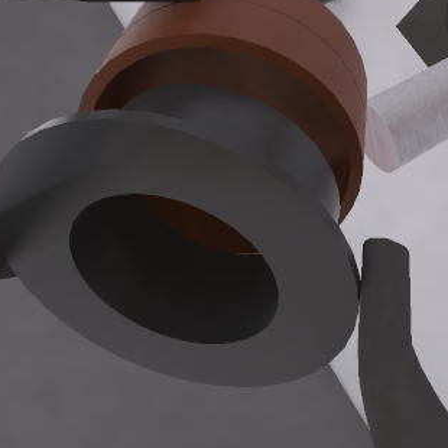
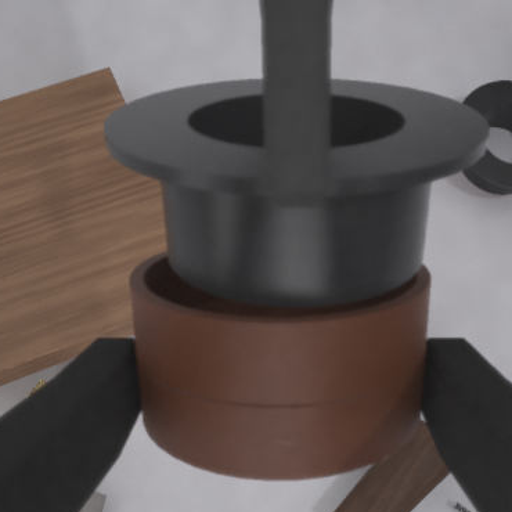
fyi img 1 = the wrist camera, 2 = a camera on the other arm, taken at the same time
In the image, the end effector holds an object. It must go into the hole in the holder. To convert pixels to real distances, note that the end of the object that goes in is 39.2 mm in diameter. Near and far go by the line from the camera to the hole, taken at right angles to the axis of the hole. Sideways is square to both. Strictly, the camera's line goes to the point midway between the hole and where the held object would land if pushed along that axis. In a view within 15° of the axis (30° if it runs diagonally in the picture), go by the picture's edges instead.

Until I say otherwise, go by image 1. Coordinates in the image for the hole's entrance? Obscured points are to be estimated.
[222, 163]

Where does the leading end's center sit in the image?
[222, 188]

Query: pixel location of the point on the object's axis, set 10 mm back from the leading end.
[199, 230]

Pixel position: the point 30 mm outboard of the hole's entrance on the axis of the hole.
[176, 304]

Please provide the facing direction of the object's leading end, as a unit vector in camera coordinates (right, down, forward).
[0.17, -0.64, 0.75]

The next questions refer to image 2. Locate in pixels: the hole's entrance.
[280, 271]

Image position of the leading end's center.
[295, 247]

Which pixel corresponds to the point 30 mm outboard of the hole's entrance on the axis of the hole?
[278, 62]

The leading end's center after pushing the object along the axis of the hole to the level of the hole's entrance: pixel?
[295, 270]

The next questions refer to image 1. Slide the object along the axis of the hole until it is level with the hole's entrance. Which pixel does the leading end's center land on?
[226, 174]

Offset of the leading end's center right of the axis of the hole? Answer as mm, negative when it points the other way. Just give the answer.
1.2

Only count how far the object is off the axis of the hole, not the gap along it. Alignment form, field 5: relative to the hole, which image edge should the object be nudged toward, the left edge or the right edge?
Left edge

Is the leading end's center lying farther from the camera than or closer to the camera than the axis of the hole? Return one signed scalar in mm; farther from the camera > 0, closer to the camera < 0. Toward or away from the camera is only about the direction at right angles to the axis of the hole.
2.0

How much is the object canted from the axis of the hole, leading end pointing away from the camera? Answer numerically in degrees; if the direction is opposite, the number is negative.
-3

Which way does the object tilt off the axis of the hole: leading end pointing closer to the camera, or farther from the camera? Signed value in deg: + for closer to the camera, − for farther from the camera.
3

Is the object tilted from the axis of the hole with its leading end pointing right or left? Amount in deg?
8° right

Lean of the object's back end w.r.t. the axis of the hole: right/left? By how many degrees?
8° left
